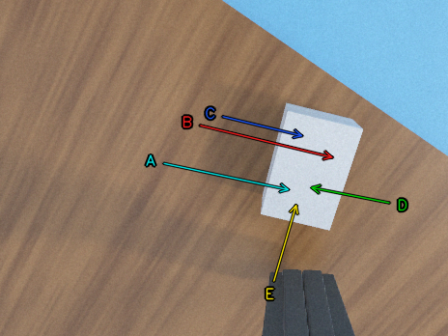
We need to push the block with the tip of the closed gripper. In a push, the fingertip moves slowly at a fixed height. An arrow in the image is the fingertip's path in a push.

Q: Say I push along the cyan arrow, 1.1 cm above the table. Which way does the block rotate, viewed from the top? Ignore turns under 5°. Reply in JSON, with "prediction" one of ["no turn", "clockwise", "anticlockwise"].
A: {"prediction": "anticlockwise"}
